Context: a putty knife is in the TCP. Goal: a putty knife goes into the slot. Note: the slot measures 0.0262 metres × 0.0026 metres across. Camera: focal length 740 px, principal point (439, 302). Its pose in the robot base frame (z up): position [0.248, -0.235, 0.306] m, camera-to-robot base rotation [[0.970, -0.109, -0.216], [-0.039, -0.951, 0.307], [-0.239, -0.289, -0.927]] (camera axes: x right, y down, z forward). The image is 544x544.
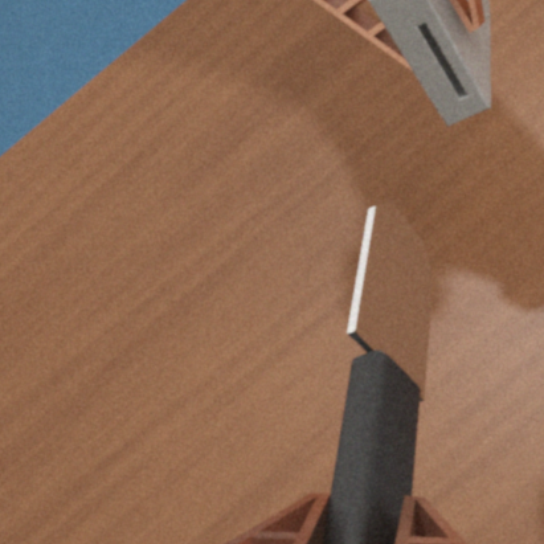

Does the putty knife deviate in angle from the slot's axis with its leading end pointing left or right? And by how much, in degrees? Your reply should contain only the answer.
0.5° right
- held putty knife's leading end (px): (405, 221)
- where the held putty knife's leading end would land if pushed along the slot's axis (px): (422, 69)
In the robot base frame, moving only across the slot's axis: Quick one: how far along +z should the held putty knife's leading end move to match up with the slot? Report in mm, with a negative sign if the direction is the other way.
0.7
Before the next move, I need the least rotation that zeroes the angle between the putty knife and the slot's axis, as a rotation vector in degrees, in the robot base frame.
[-1, 0, 1]
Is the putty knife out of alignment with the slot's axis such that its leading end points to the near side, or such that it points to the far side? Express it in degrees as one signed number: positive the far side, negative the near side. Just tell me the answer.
-0.8
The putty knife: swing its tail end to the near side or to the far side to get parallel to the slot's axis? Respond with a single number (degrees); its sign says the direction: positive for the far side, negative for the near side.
-0.8
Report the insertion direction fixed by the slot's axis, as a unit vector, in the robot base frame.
[-0.02, 0.91, -0.42]
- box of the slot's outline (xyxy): [417, 23, 467, 99]
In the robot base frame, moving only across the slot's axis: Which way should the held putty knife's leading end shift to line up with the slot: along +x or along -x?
+x
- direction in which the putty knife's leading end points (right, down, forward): [0.05, -0.75, 0.66]
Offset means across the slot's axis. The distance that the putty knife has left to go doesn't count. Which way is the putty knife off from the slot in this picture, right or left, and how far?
Left, 6.0 mm
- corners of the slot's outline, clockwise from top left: (417, 27), (425, 23), (467, 96), (459, 99)
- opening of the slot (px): (443, 62)
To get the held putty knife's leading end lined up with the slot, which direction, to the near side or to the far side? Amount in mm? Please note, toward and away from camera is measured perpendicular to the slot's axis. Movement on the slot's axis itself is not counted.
3.0 mm to the near side
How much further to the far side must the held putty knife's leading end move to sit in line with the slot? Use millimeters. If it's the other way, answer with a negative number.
-3.0
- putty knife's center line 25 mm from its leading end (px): (396, 300)
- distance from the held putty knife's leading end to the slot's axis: 6.7 mm
